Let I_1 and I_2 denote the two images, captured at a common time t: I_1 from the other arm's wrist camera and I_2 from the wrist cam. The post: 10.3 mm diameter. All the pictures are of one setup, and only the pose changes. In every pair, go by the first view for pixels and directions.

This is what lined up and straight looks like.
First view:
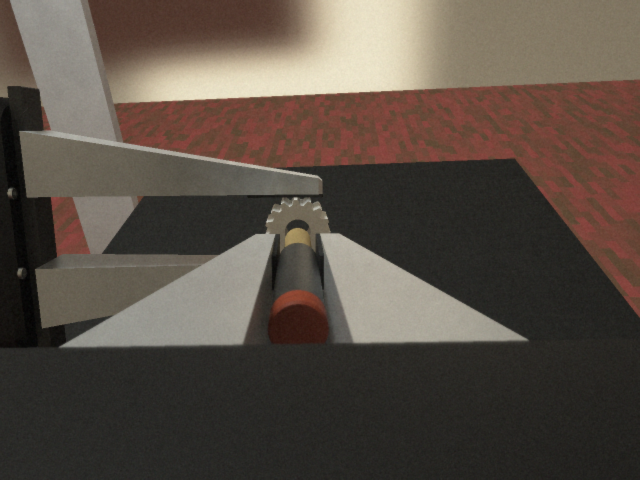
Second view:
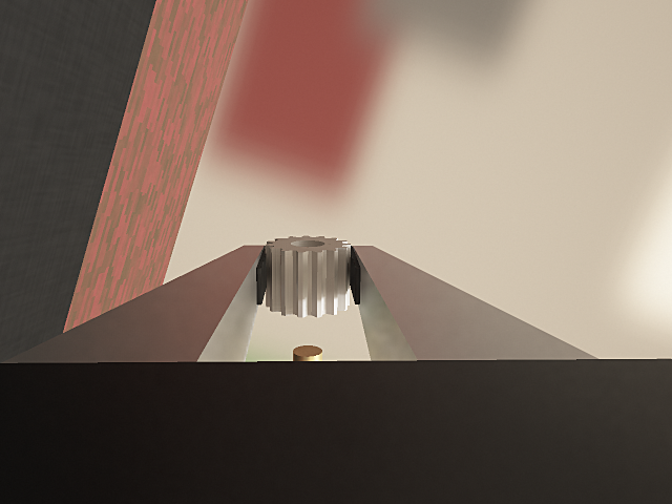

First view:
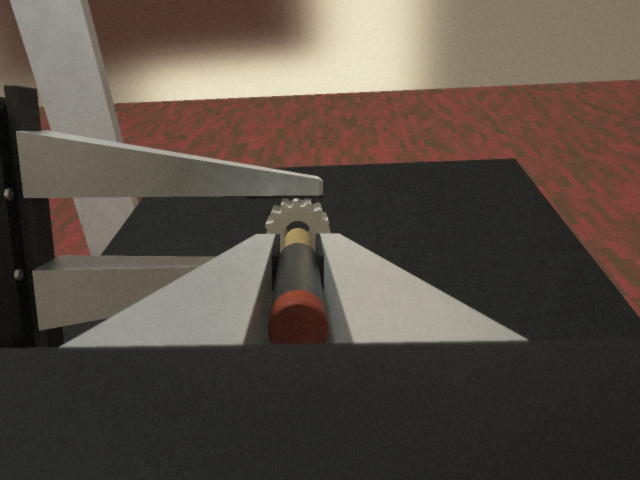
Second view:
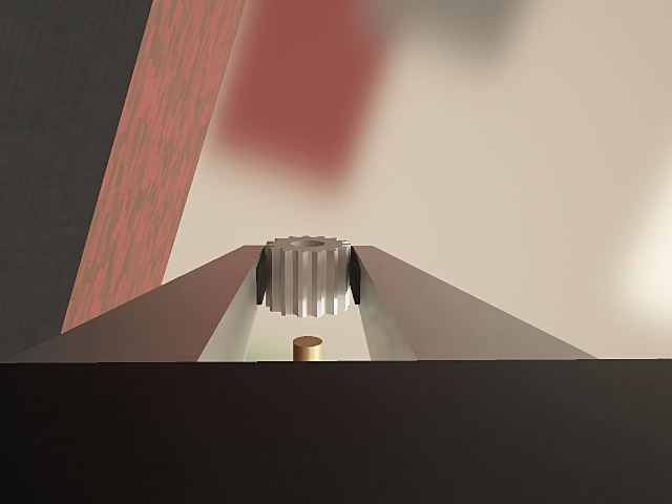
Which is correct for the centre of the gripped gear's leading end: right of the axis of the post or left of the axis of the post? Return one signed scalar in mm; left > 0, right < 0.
0.0
